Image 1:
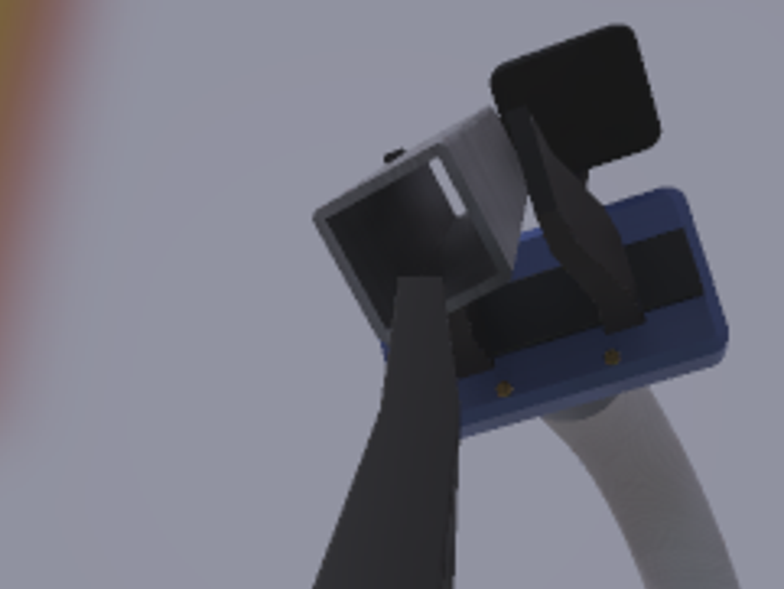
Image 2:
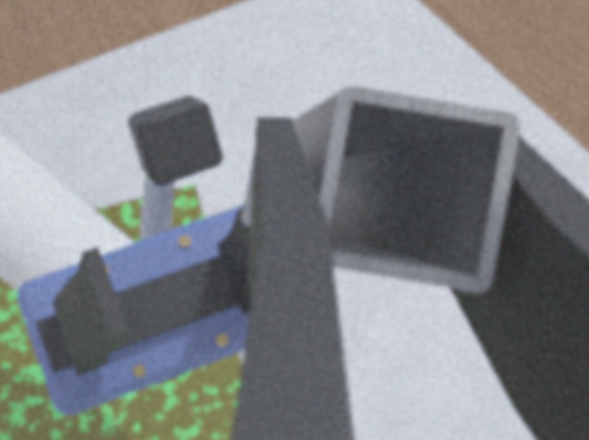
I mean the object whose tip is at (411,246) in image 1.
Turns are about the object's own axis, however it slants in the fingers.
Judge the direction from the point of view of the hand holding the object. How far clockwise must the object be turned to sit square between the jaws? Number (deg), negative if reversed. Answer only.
-9.8
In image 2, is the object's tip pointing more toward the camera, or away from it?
Away
